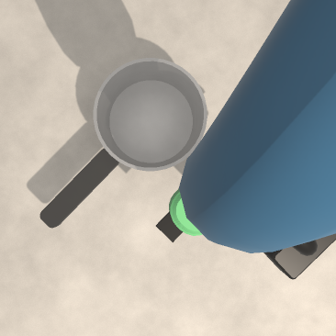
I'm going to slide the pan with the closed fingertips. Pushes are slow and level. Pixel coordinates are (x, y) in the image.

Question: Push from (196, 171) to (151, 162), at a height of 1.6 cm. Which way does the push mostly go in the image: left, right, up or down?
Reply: left

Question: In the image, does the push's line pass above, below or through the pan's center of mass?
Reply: Below it

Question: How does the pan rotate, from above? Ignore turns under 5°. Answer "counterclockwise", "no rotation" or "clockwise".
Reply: clockwise
